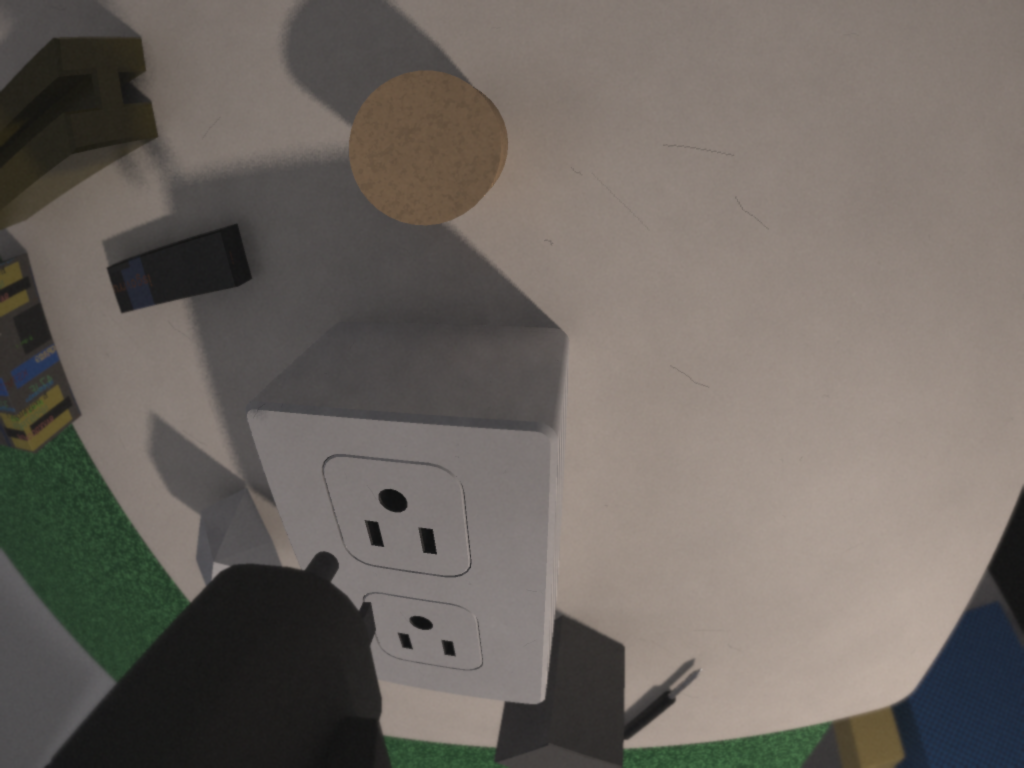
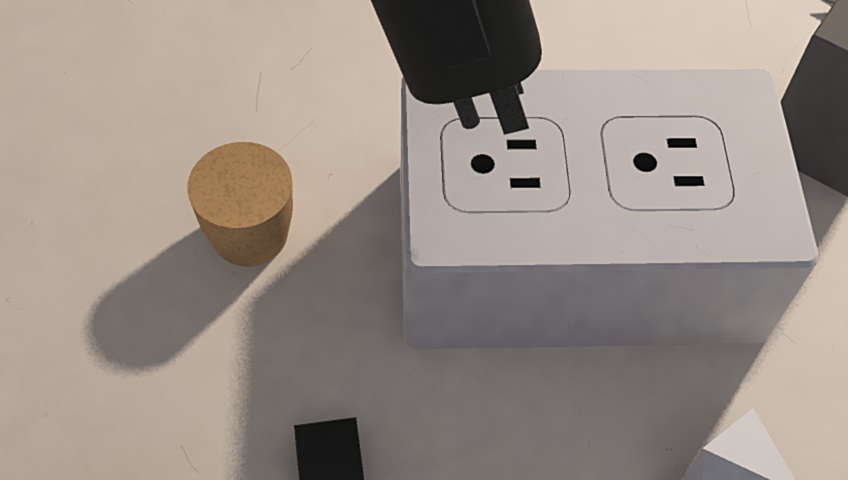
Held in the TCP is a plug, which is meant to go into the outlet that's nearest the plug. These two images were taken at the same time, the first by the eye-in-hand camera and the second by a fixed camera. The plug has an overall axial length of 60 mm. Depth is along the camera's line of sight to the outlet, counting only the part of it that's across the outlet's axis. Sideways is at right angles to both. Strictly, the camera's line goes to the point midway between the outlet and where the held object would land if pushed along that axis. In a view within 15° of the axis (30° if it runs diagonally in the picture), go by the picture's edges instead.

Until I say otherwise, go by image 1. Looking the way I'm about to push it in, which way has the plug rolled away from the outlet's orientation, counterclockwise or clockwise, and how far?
Counterclockwise, 2°.

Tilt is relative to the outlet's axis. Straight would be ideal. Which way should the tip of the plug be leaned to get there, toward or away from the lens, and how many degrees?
Toward the lens, 20°

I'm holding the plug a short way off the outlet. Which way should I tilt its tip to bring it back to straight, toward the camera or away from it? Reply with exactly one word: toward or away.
toward

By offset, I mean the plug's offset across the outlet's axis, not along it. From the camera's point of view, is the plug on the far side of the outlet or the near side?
The near side

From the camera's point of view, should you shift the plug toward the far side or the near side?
The far side

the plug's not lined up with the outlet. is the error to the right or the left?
to the left

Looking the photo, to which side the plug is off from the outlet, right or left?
Left

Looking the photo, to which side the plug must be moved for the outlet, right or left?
Right
